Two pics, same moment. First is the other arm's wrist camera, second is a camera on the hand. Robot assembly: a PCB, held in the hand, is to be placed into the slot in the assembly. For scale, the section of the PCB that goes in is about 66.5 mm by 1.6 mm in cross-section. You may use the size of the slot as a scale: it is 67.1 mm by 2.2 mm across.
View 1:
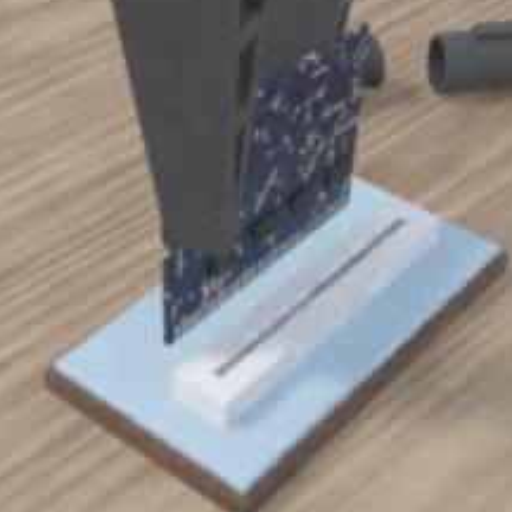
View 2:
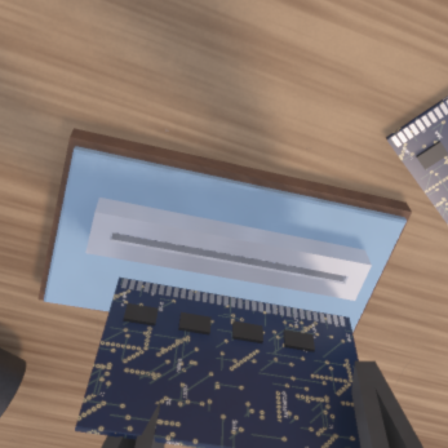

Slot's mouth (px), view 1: (316, 290)
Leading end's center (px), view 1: (263, 268)
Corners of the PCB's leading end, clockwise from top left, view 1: (167, 341), (340, 204), (346, 206), (173, 344)
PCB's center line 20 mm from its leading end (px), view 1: (268, 189)
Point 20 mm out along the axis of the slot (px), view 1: (324, 216)
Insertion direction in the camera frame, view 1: [-0.01, 0.69, 0.73]
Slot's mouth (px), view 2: (234, 259)
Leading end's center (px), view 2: (237, 299)
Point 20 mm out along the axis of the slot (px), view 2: (238, 311)
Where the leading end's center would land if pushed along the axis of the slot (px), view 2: (236, 293)
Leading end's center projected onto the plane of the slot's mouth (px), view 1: (263, 276)
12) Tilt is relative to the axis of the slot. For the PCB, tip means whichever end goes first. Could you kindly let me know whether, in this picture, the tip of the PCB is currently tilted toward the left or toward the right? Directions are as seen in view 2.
The tip is tilted toward the right.
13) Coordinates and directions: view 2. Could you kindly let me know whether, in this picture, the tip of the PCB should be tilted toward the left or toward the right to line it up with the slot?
The tip should be tilted toward the left.
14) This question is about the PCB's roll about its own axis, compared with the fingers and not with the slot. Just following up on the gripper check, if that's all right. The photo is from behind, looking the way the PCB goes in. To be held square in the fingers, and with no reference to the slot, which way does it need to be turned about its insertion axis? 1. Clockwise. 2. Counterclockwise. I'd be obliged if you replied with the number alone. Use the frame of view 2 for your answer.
2
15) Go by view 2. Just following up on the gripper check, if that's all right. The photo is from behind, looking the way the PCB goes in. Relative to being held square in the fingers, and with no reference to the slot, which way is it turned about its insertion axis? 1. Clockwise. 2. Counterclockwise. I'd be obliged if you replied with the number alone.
1
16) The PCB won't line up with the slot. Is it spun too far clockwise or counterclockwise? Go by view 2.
It's spun 3° too far counterclockwise.
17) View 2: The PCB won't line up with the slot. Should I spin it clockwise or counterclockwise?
Spin it 3° clockwise.
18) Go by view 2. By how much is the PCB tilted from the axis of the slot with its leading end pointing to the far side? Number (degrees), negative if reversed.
-1
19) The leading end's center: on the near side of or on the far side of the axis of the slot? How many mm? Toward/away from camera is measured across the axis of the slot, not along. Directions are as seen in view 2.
12 mm to the far side
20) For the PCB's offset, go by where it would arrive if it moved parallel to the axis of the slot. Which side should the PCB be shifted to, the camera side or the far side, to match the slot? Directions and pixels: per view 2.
The camera side, 12 mm.
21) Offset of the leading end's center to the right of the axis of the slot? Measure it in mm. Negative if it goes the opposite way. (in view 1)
-12
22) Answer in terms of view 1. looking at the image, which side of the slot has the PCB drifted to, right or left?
left
